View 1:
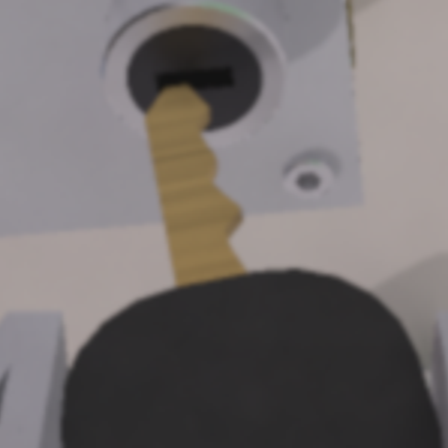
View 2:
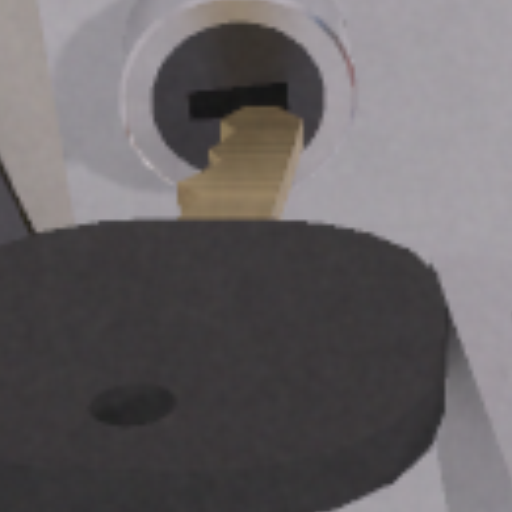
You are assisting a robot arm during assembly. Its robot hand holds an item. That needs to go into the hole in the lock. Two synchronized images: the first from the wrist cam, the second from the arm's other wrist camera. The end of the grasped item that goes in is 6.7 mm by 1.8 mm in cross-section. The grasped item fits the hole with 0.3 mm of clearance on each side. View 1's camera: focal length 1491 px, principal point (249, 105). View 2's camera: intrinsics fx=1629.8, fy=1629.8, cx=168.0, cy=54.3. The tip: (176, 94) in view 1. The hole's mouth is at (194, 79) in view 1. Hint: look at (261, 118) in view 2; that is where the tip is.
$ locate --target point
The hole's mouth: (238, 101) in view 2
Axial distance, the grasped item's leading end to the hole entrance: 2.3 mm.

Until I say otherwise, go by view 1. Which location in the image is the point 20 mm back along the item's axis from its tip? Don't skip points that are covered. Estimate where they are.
(213, 268)
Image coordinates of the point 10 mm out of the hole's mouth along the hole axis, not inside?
(191, 150)
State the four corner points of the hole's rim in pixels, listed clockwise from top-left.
(153, 73), (231, 65), (235, 86), (157, 93)
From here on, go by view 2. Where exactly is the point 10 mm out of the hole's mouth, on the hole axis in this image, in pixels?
(244, 169)
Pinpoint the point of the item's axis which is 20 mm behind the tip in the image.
(217, 227)
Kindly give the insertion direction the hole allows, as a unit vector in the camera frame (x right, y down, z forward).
[0.00, -0.43, 0.90]
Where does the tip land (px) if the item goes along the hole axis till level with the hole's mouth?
(259, 103)
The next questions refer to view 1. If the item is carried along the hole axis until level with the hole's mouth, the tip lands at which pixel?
(177, 78)
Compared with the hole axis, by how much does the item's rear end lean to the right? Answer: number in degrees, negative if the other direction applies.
11
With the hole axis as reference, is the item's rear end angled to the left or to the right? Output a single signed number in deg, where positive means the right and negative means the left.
11
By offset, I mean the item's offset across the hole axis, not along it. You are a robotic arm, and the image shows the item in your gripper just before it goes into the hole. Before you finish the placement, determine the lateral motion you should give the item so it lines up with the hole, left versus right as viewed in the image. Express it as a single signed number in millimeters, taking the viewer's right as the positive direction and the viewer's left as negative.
+2 mm
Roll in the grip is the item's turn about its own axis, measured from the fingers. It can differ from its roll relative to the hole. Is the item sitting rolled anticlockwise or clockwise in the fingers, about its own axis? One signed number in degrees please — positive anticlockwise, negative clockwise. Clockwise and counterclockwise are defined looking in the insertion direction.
4
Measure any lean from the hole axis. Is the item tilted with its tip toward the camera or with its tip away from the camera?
It's tilted 8° with its tip toward the camera.
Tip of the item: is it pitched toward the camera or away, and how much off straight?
Toward, 8°
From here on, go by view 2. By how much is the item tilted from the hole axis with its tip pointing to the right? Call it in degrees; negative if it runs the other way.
10
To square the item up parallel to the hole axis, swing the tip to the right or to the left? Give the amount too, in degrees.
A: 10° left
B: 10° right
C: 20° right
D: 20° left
A
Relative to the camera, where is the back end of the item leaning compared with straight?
Toward the camera
